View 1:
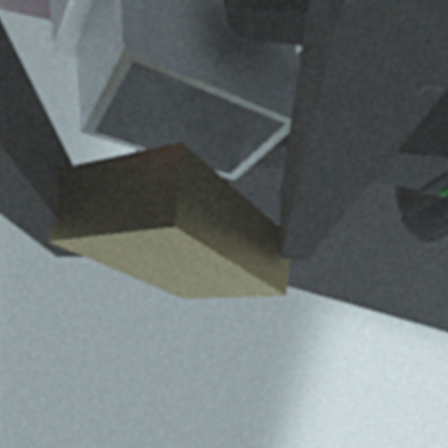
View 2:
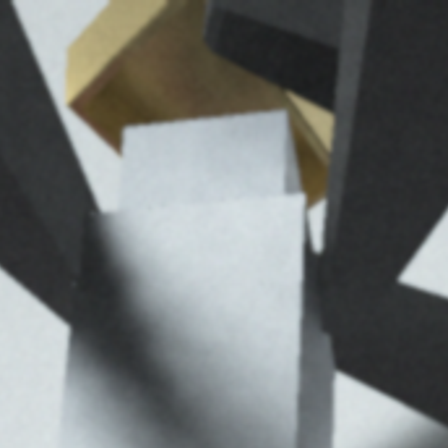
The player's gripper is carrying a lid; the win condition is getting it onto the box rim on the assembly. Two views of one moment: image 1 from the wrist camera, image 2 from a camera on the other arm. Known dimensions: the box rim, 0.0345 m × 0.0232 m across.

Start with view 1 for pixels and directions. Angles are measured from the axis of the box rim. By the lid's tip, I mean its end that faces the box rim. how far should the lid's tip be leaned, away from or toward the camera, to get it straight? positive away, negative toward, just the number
+4.0°

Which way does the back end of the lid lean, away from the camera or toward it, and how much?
Away from the camera, 4.0 degrees.

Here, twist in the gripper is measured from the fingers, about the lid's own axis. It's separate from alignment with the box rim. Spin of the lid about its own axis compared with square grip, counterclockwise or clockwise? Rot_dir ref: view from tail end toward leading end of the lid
Counterclockwise

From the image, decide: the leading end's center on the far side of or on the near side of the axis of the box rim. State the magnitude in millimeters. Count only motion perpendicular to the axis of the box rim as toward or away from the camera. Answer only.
3.0 mm to the far side

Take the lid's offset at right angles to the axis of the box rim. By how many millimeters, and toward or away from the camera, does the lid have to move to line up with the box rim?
3.0 mm toward the camera.

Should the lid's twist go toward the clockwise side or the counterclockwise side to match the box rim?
counterclockwise

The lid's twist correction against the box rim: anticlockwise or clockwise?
The twist correction is anticlockwise.

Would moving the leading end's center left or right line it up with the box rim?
Right

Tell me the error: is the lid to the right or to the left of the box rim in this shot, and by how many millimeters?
To the left, 1.6 millimeters

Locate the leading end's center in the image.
[186, 206]

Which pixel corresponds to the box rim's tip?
[190, 127]

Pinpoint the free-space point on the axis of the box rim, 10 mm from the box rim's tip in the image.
[193, 181]

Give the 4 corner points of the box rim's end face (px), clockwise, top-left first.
[123, 49], [299, 123], [234, 179], [80, 132]

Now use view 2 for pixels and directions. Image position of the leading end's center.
[218, 147]

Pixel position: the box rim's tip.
[234, 216]

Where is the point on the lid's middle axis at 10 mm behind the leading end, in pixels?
[215, 103]

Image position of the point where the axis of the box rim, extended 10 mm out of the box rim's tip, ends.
[237, 162]

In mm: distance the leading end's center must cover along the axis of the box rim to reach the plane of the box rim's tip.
13.2 mm

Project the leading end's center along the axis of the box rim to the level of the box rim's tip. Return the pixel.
[214, 217]

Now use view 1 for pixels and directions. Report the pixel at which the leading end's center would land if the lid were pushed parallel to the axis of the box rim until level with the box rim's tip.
[182, 137]

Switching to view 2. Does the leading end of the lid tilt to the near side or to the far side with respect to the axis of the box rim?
Near side
